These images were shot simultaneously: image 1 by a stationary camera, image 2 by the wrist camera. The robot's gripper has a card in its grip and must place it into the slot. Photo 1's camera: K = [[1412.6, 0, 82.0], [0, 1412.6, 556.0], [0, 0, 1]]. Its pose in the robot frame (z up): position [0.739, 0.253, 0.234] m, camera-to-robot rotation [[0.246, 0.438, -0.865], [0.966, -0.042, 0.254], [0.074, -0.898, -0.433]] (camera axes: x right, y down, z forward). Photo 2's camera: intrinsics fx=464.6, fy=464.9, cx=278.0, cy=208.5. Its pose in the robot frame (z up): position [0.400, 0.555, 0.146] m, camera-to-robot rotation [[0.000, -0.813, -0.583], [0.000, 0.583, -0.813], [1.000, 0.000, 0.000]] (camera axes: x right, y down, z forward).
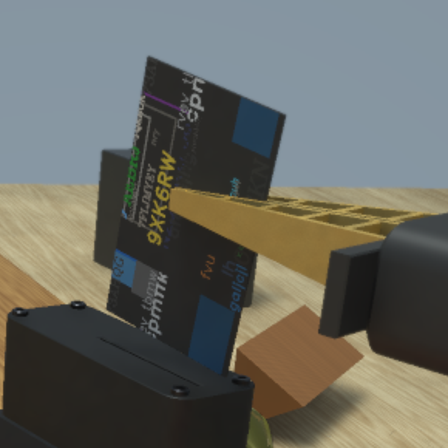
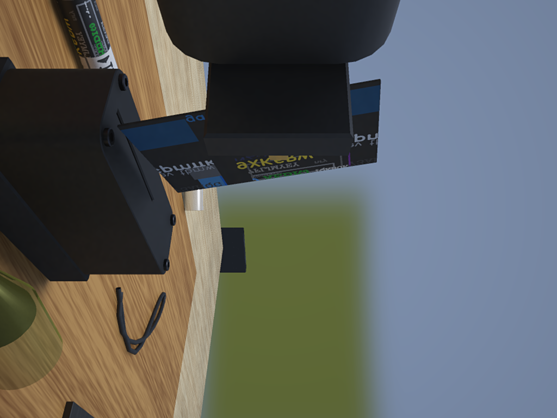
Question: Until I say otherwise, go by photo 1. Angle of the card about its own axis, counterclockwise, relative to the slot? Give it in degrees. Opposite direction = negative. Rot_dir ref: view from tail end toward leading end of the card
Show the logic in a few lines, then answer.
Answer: Across its leading end, its midline runs from (109, 311) to (223, 376)
Matched to the slot, that would run from (120, 308) to (212, 379)
So it's rolled about 11° counterclockwise
Answer: 11

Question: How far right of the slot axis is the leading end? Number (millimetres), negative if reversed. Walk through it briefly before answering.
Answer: Leading end at (164, 342), slot at (148, 360)
Gap along the axis ≈ 6.7 mm
Pushed straight in, it lands at (162, 362)
Its miss has a component of 14.6 px right
Scale that way ≈ 3.0 px/mm
Offset = 14.6 / 3.0 = 4.9 mm
Answer: 4.9

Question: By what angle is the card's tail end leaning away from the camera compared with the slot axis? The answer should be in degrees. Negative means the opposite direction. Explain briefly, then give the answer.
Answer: If it were straight, the card would be seen about 73° from end-on
It's seen about 63° from end-on
Its tail end leans 73 - 63 = 10° toward the camera, so its leading end points away from the camera
Answer: -10

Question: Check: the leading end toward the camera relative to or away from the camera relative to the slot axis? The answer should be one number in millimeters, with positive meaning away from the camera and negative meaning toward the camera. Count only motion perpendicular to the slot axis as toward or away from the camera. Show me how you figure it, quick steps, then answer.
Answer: Photo 1: leading end at (164, 342), slot at (148, 360)
Photo 2: leading end at (151, 163), slot at (137, 162)
Let g be the gap along the axis, d the offset away from photo 1's camera, and s the offset to the right in photo 1
s ≈ 4.9 mm
In photo 1 it looks 6.2 mm out along the axis: 0.95 g + 0.3 d = 6.2
In photo 2 it looks 0.5 mm across the axis (down is positive): 0.98 d + 0.19 s = 0.5
Solving: g = 6.7 mm, d = -0.4 mm
Answer: -0.4
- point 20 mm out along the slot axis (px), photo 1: (154, 301)
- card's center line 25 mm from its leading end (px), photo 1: (178, 273)
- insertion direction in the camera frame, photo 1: [-0.07, 0.90, 0.43]
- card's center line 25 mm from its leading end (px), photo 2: (214, 153)
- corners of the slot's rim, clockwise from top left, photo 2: (118, 112), (153, 199), (152, 201), (117, 115)
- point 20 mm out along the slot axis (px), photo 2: (188, 162)
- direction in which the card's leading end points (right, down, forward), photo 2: [-0.98, 0.14, 0.13]
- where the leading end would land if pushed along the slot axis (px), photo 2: (134, 163)
